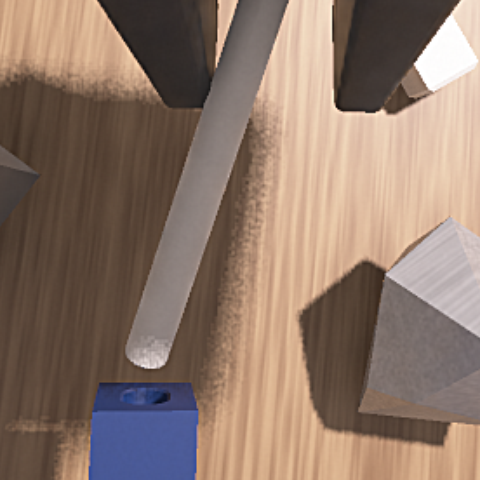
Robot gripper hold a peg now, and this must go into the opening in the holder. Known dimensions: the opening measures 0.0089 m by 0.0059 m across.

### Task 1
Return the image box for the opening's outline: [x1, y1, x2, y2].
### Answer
[122, 388, 168, 404]
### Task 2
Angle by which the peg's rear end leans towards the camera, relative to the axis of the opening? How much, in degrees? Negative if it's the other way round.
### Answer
25
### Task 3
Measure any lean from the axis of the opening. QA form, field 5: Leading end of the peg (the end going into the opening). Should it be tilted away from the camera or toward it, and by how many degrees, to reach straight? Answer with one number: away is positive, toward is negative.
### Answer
-25°
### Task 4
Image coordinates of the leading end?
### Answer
(147, 349)
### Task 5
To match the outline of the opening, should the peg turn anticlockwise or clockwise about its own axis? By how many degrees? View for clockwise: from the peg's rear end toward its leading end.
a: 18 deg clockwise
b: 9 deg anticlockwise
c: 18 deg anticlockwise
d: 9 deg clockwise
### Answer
b
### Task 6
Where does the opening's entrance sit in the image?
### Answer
(145, 395)
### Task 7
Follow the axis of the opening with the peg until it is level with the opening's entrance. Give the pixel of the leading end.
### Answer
(145, 397)
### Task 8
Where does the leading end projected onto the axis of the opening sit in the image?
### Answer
(147, 348)
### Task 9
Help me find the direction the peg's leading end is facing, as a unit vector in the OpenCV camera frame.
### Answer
[-0.31, 0.92, 0.23]
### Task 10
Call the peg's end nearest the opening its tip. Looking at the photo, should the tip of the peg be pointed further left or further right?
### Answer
It should be pointed further right.
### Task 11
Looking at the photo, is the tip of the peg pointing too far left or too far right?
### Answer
It's pointing too far left.
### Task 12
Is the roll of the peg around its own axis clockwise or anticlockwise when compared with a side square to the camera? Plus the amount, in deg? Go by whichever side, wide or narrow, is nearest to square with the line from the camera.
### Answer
2 deg clockwise
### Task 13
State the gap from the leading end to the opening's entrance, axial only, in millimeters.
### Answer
6
